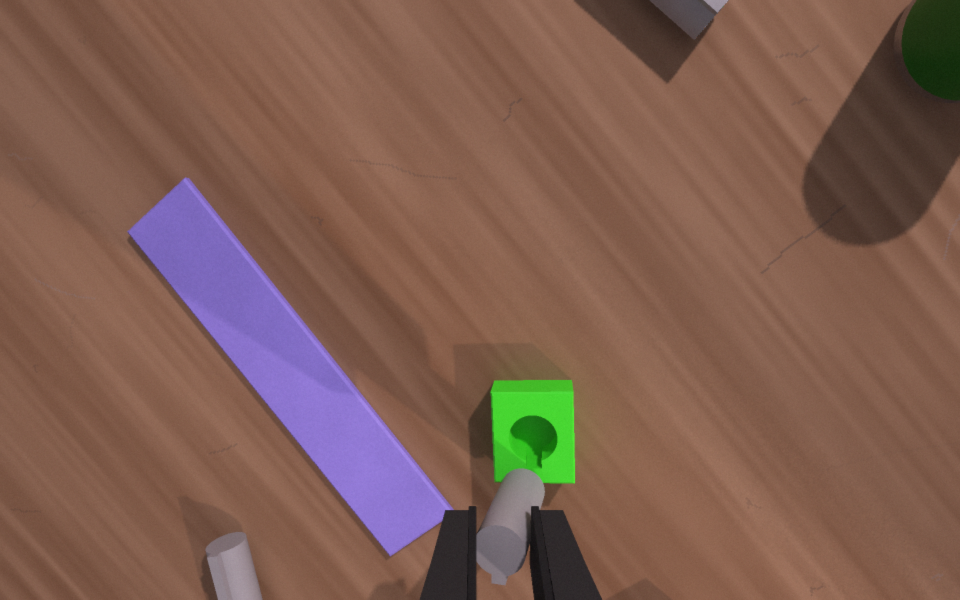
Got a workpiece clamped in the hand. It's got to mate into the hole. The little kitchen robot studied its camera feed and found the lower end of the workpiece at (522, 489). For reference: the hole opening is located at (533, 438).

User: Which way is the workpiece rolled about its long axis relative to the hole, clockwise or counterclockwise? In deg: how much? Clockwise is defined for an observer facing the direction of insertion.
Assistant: Clockwise, 3 degrees

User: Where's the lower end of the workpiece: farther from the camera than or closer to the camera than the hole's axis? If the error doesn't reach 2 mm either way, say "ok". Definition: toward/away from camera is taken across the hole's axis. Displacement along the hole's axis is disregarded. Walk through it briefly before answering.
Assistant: Tip at (522, 489), hole at (533, 438)
Gap along the axis ≈ 0.8 mm
Pushed straight in, it lands at (523, 487)
Its miss has a component of 50.1 px farther from the camera
Scale that way ≈ 3.93 px/mm
Offset = 50.1 / 3.93 = 12.7 mm
Answer: Farther

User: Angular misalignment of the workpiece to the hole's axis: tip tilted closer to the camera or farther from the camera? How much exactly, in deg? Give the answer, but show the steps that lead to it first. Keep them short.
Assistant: If it were straight, the workpiece would be seen about 26° from end-on
It's seen about 26° from end-on
Its tail end leans 26 - 26 = 0°
Answer: 0 degrees
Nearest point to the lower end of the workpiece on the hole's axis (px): (532, 439)
